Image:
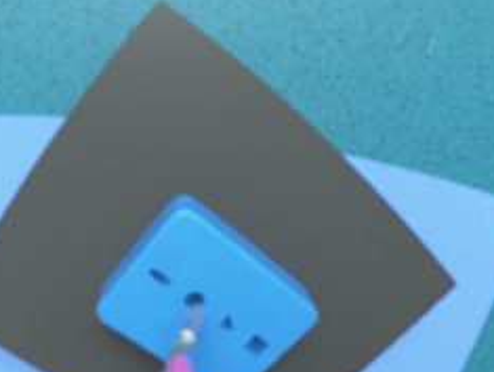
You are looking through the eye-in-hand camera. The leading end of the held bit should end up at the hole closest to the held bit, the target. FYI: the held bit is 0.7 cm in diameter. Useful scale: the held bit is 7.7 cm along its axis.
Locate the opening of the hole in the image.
x=194, y=301
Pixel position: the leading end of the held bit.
x=197, y=311
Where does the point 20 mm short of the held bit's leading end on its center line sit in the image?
x=190, y=326
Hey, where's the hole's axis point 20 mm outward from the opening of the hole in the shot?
x=196, y=325
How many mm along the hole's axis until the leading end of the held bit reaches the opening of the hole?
2 mm
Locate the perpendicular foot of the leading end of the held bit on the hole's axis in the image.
x=194, y=303
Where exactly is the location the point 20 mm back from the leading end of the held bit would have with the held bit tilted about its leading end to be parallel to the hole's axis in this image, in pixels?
x=199, y=335
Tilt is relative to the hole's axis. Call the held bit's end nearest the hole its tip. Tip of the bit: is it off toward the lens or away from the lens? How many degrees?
Away from the lens, 12.5°
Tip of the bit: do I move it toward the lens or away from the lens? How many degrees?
Toward the lens, 12.5°
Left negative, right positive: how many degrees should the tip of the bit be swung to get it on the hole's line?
-8.7°
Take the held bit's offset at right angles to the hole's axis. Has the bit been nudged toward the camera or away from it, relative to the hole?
Away from it
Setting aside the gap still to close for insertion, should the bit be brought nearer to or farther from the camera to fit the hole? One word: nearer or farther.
nearer
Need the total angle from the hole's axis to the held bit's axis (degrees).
15.2°
